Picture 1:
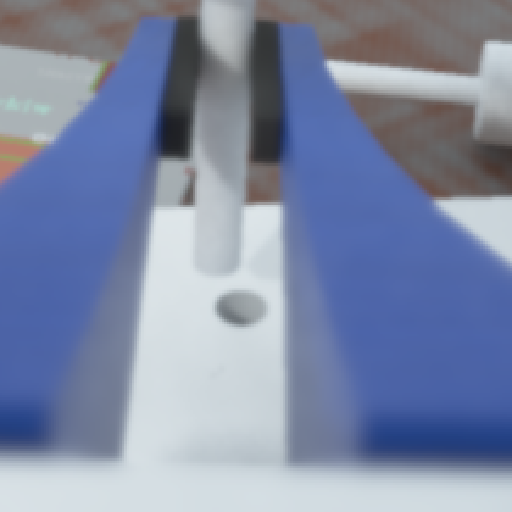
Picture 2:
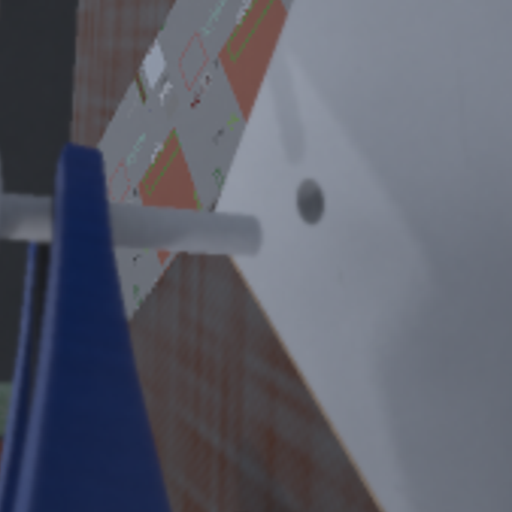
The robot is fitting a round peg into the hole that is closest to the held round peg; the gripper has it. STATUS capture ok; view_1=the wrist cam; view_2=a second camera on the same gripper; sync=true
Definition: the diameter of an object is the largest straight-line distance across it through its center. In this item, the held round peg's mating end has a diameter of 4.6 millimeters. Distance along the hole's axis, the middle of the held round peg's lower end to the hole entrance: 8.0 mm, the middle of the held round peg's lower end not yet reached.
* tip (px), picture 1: [216, 262]
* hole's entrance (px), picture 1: [241, 307]
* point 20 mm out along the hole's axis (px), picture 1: [251, 141]
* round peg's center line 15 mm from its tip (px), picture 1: [222, 123]
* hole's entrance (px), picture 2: [310, 201]
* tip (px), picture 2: [252, 235]
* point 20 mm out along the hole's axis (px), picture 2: [154, 199]
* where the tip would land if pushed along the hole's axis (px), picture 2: [312, 236]
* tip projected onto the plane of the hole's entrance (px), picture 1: [213, 326]

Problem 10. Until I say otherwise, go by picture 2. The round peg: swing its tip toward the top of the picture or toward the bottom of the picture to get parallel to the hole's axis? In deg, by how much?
4° up

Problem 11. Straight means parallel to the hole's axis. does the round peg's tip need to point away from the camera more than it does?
yes

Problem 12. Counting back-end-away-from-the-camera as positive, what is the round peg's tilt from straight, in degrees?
4 degrees

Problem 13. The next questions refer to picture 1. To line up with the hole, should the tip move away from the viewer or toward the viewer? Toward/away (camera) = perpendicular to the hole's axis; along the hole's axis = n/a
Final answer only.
away

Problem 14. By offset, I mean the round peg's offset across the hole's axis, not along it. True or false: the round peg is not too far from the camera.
True
